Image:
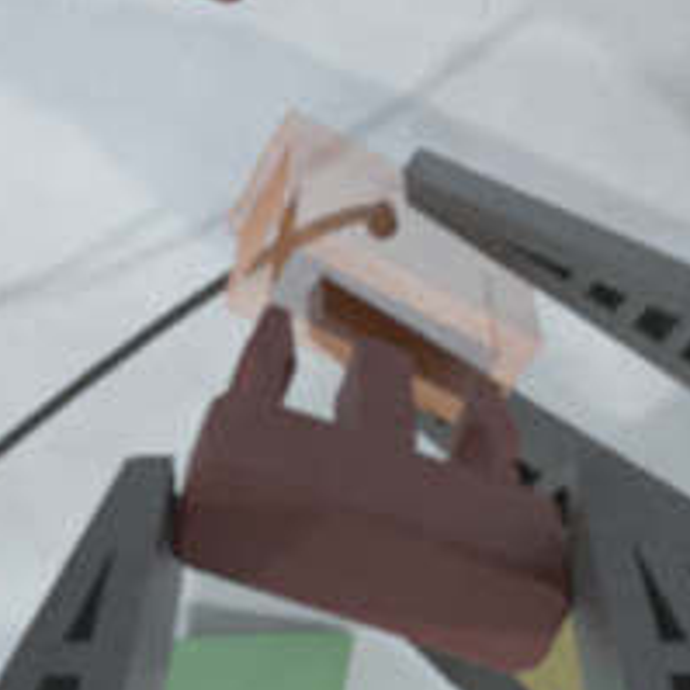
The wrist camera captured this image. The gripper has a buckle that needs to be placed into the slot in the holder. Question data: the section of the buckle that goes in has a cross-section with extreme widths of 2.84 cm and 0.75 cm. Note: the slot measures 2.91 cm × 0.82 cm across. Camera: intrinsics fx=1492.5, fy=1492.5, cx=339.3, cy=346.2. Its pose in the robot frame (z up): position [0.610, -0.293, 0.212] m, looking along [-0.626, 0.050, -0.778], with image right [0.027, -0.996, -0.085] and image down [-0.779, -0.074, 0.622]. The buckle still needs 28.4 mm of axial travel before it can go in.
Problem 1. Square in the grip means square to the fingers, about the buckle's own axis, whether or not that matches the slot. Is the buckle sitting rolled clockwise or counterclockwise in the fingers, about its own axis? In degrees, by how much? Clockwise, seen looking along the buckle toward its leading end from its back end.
clockwise, 21°
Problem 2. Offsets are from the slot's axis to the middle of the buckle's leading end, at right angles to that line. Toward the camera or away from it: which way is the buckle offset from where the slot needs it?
Toward
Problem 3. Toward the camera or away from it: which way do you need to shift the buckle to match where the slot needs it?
Away
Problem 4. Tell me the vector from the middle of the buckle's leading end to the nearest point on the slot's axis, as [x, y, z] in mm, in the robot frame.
[-8.8, -2.1, 1.6]
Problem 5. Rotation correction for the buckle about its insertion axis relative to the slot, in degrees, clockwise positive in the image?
+9
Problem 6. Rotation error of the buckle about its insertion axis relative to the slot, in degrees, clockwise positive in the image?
-9
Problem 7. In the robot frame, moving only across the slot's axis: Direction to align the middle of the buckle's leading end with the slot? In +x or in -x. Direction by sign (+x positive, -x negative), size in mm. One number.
-8.8
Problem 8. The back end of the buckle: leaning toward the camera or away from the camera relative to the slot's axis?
toward
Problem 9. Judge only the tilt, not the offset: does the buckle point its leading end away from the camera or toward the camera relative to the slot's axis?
away
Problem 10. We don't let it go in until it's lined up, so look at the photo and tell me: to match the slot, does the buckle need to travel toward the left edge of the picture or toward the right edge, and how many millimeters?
Toward the right edge, 1.5 mm
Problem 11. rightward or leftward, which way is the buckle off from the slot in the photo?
leftward
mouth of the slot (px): (385, 327)
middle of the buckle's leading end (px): (372, 373)
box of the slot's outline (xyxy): [264, 247, 504, 404]
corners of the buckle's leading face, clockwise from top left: (266, 300), (502, 383), (474, 444), (242, 364)
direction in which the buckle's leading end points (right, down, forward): [0.02, -0.41, 0.91]
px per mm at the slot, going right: 8.2
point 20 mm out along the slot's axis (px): (387, 409)
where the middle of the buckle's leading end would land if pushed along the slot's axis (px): (371, 260)
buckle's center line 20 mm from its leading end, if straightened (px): (373, 479)
